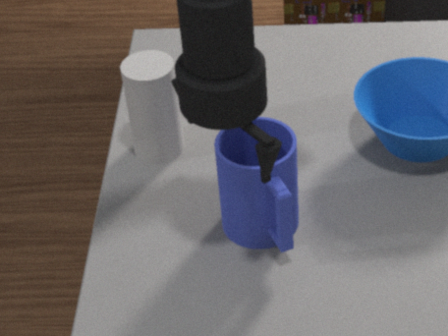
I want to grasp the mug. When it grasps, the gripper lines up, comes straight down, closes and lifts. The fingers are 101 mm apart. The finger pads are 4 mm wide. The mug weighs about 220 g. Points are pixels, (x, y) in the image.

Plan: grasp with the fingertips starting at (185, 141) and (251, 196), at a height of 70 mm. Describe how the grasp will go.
A finger catches its edge, and pushes it aside.
